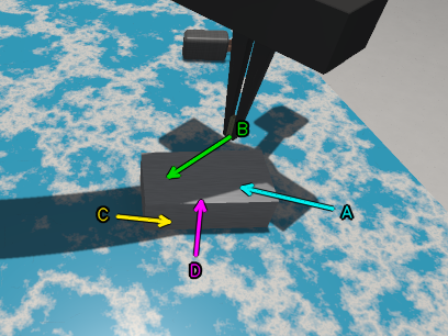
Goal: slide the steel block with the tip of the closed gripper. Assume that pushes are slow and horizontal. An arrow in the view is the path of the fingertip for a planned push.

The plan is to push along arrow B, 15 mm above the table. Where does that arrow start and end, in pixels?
From (229, 137) to (169, 176)

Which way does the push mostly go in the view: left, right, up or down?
left

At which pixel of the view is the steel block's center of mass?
(203, 189)

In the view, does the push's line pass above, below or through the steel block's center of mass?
Above it

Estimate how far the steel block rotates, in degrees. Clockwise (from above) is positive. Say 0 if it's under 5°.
-21
